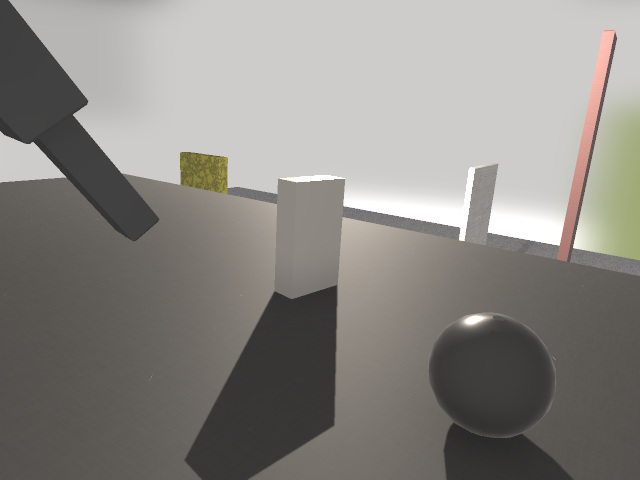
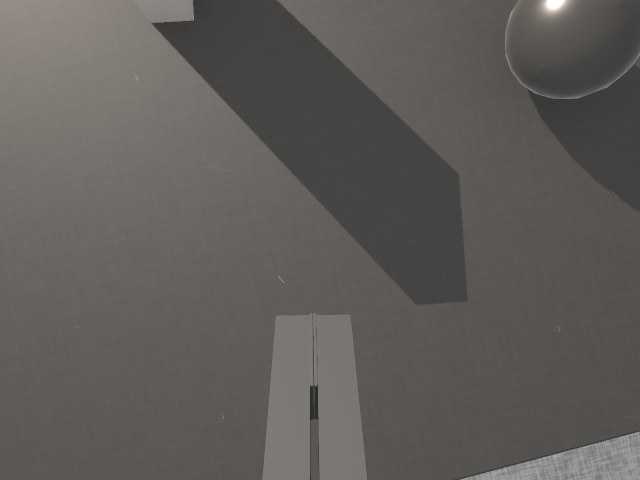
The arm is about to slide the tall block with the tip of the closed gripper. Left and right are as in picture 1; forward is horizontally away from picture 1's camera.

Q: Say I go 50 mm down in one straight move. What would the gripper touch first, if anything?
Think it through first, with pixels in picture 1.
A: Path of the gripper's tip: (138, 226) to (143, 321)
Height above the table: 95 mm to 45 mm
Nothing is in the way.
Answer: Nothing
